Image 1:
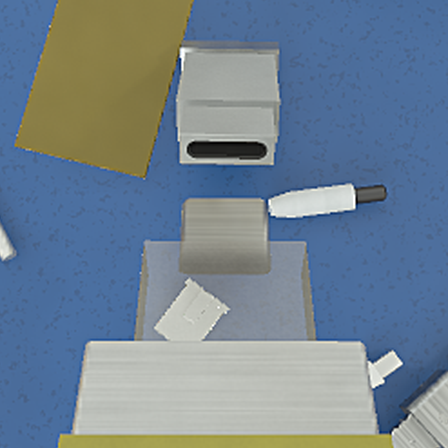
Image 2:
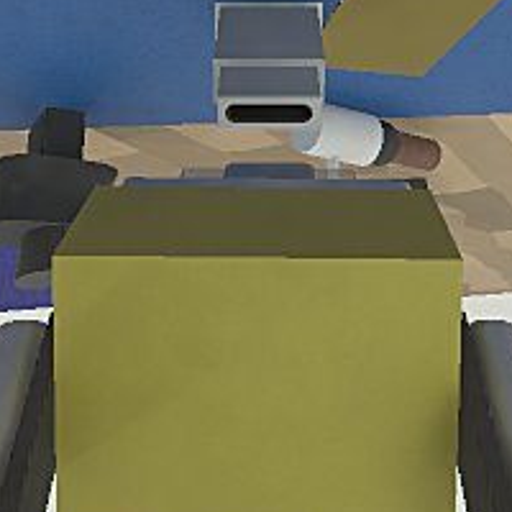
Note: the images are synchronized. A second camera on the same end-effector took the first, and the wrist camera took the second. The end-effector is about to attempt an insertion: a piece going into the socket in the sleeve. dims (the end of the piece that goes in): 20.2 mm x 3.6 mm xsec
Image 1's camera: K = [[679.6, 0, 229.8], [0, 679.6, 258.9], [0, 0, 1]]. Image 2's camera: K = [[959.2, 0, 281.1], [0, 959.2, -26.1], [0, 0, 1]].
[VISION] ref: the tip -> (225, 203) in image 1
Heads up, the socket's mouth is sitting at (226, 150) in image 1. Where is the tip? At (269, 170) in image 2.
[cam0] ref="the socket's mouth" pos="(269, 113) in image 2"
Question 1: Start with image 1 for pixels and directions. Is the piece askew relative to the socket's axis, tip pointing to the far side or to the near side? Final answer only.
near side

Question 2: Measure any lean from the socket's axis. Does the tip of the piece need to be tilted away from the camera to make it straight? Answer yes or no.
yes

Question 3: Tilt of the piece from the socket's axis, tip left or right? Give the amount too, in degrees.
left, 1 degree
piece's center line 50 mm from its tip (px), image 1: (225, 389)
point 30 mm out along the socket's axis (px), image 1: (224, 208)
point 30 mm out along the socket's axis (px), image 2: (269, 176)
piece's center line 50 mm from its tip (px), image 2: (264, 259)
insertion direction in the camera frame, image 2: [-0.01, -0.32, 0.95]
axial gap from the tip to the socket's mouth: 0.028 m
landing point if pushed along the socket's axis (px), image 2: (269, 113)
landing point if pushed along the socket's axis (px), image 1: (226, 150)

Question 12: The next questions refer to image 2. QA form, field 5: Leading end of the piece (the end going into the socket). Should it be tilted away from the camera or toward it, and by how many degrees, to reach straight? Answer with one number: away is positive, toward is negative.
-13°
